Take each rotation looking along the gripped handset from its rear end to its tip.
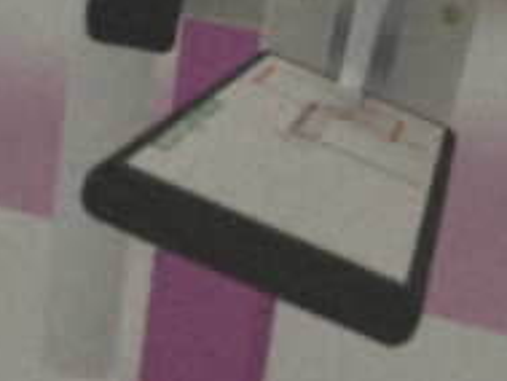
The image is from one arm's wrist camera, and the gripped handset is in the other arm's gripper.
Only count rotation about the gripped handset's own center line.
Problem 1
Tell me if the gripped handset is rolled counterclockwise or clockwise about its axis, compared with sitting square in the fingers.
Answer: counterclockwise
